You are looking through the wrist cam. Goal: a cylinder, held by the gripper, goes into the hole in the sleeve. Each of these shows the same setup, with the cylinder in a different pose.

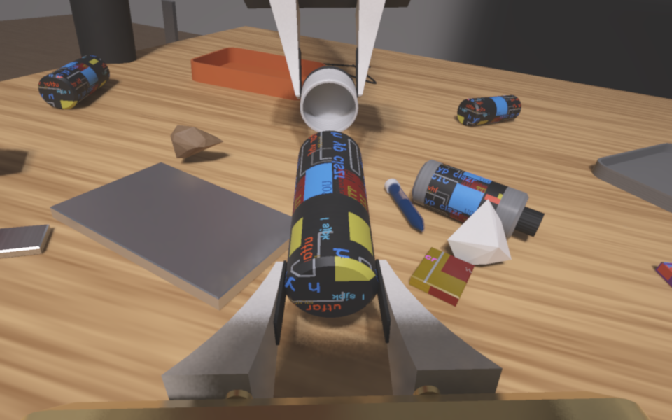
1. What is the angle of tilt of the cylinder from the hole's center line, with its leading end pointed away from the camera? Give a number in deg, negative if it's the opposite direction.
0

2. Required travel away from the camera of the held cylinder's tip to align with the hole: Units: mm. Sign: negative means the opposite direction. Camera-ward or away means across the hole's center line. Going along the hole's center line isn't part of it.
-0.1

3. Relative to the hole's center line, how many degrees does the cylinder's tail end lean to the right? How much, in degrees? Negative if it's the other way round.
0
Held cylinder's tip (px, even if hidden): (329, 156)

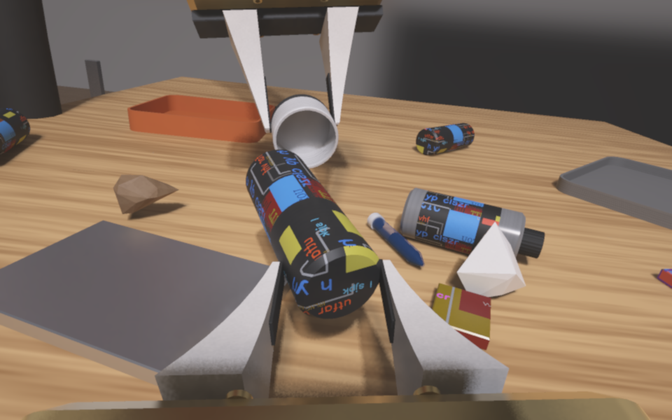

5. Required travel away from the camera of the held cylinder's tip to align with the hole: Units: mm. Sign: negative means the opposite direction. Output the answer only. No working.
-7.4

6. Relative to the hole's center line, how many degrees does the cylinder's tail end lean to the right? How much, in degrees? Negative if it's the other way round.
11
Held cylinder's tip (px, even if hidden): (276, 177)

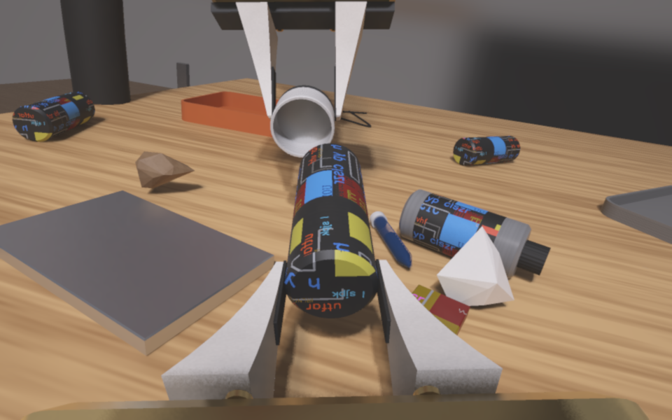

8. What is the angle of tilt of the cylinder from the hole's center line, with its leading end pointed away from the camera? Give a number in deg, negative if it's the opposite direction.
-2

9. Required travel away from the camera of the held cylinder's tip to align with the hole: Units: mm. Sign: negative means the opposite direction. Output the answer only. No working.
-10.7

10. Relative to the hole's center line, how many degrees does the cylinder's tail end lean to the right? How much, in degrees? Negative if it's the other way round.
1
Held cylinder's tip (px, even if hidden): (329, 169)

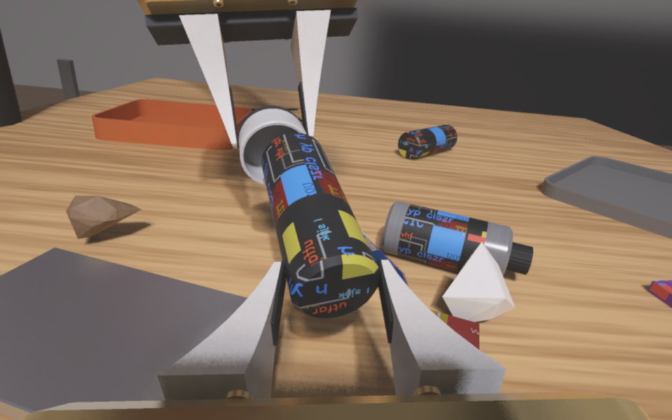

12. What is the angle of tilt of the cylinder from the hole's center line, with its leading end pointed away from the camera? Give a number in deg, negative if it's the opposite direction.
-6

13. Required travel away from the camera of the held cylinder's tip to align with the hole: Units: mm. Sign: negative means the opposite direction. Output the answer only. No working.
-3.1

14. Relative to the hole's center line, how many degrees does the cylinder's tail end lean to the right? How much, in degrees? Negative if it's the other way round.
0
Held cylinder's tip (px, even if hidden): (292, 159)

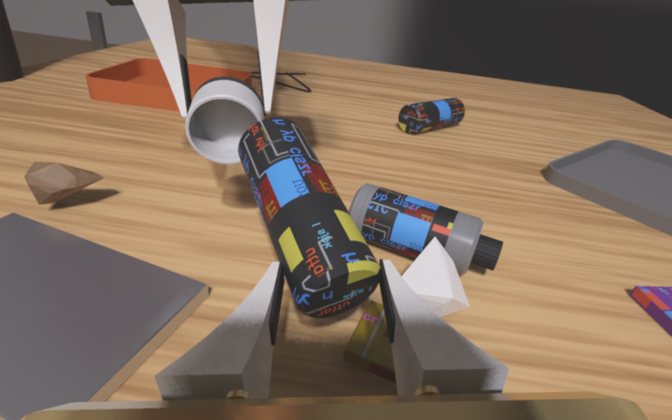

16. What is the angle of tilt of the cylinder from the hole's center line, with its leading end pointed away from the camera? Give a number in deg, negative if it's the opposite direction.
-7

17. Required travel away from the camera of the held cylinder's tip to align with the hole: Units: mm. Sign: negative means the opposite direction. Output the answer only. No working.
-0.9

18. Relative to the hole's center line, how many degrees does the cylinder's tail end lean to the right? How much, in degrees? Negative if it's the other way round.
16
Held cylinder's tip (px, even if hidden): (270, 143)
